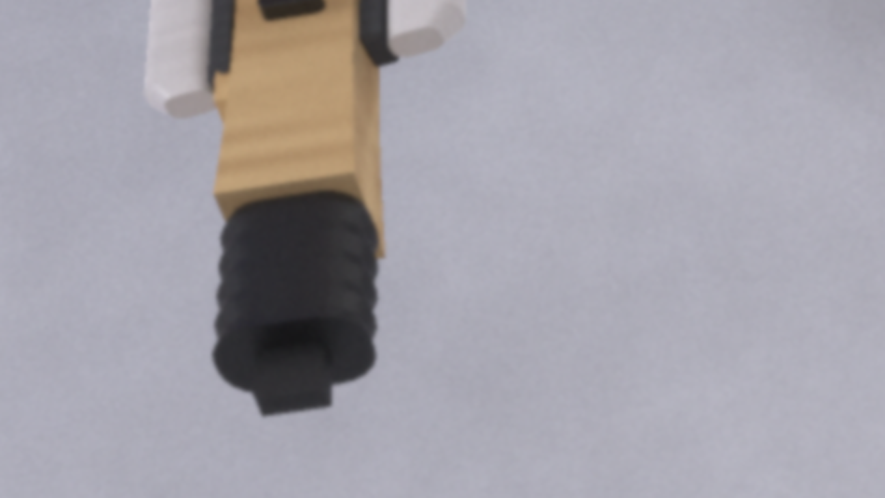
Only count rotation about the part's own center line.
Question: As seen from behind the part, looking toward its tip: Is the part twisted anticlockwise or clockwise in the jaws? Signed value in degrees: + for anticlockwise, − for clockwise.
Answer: 8
